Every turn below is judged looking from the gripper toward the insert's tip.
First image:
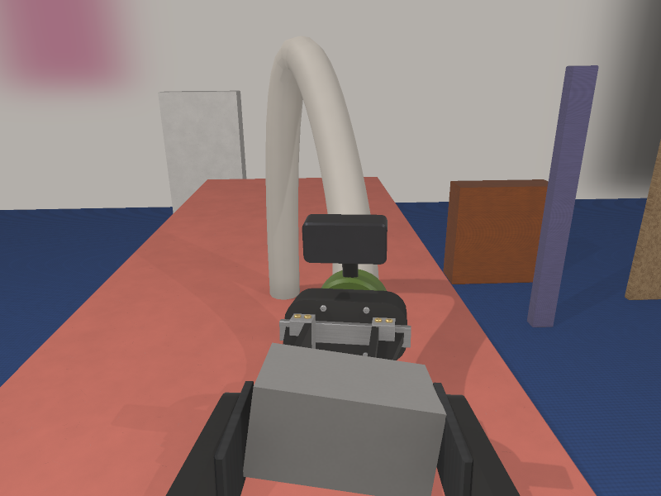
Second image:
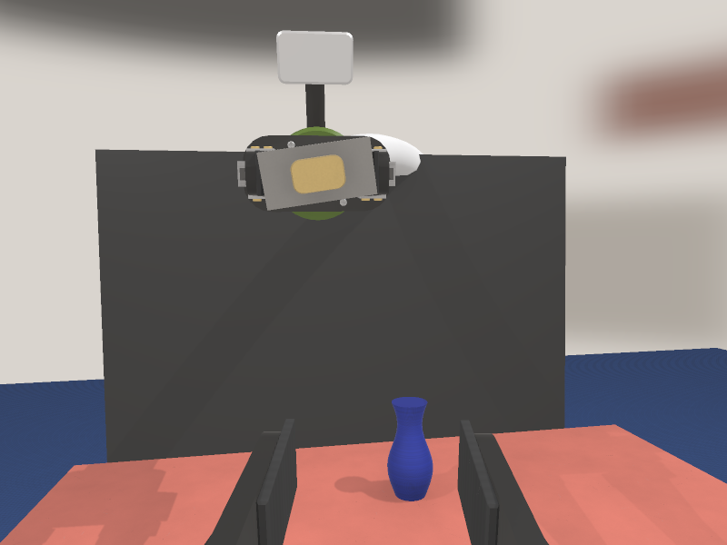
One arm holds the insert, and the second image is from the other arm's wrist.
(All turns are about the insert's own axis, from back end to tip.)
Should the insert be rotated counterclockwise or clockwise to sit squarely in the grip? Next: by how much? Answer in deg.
Counterclockwise, 8 degrees
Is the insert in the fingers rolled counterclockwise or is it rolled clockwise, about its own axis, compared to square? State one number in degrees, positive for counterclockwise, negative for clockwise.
-8
